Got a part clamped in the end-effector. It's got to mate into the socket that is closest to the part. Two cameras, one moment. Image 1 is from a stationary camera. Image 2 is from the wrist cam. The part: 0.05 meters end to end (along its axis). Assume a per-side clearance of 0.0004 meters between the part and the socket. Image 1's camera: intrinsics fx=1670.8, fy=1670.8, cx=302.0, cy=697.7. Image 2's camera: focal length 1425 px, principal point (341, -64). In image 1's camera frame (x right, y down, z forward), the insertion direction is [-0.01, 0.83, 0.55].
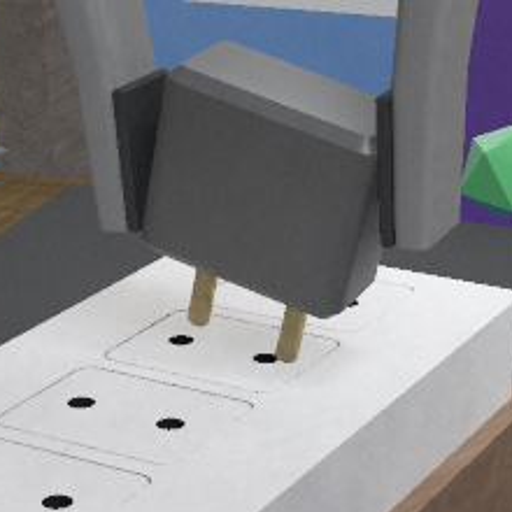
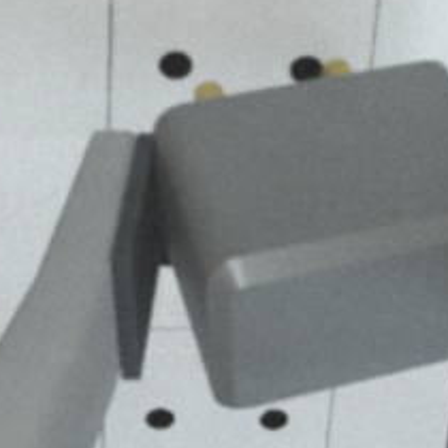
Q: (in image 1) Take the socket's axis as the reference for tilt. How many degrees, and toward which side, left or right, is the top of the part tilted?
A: 11 degrees, right
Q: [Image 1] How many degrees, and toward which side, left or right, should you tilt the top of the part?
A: 11 degrees, left
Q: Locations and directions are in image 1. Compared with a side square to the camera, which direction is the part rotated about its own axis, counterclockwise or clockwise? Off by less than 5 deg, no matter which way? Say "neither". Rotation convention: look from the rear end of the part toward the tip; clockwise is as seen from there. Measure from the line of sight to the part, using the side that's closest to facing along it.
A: clockwise
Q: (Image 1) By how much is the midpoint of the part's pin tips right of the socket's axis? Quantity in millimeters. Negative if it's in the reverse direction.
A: 3.6
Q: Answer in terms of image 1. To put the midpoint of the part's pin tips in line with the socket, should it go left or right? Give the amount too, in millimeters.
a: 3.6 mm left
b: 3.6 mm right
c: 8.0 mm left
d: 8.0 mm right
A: a
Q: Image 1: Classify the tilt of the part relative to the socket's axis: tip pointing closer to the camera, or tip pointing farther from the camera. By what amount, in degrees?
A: farther, 7 deg
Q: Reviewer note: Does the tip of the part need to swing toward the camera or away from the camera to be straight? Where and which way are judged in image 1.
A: The tip needs to swing 7° toward the camera.
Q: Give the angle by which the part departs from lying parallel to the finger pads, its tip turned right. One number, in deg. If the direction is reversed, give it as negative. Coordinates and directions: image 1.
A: -18
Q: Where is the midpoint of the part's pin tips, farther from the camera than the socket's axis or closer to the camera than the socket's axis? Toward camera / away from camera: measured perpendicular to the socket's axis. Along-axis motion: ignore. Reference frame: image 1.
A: closer
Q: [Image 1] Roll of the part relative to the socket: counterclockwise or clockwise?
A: counterclockwise
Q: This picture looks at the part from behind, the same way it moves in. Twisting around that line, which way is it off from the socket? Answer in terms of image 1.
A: Counterclockwise.
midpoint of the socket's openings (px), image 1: (222, 349)
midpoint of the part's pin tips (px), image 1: (241, 340)
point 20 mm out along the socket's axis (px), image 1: (221, 248)
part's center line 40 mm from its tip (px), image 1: (283, 141)
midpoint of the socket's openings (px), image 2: (241, 67)
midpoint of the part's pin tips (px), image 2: (271, 80)
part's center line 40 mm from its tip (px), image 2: (359, 260)
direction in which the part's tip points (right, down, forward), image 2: [-0.31, -0.46, 0.83]
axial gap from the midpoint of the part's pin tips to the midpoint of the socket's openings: 2.7 mm
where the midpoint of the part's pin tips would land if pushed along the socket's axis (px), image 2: (270, 70)
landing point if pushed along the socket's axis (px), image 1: (241, 353)
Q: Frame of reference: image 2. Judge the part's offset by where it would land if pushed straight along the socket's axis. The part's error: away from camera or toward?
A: Away from the camera.
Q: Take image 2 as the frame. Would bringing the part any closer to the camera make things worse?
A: No
